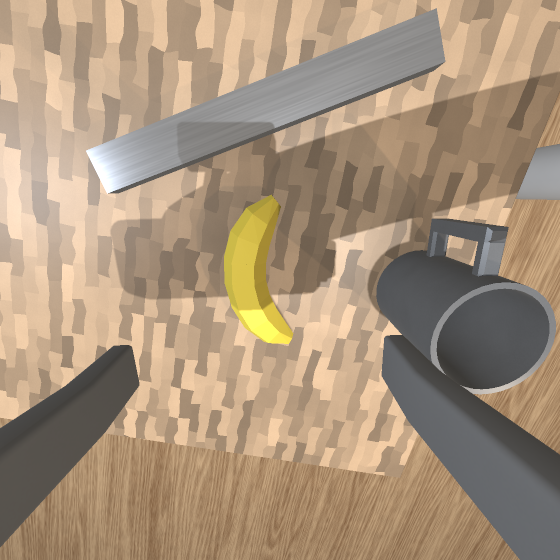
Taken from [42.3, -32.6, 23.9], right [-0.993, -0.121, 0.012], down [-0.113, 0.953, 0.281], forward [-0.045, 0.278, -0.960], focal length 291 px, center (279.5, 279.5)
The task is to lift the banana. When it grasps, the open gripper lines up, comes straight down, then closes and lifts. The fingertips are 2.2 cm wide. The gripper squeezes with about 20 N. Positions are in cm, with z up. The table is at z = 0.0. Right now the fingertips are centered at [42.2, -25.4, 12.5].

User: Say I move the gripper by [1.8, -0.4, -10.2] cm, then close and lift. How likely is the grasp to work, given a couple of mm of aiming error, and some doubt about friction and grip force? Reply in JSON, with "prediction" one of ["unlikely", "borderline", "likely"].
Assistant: {"prediction": "borderline"}

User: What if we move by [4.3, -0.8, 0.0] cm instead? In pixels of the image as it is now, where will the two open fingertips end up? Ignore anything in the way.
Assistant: [35, 340] and [290, 330]

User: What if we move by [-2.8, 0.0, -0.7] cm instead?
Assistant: [202, 364] and [435, 355]

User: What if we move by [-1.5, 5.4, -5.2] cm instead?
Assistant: [196, 394] and [360, 388]

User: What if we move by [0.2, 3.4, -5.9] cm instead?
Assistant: [175, 360] and [338, 354]

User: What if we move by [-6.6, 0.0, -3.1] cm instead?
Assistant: [281, 347] and [479, 339]

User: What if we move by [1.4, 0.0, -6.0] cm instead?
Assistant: [156, 310] and [327, 304]

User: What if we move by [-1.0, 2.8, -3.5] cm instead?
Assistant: [181, 375] and [367, 368]

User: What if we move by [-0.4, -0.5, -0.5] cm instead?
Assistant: [150, 352] and [390, 343]
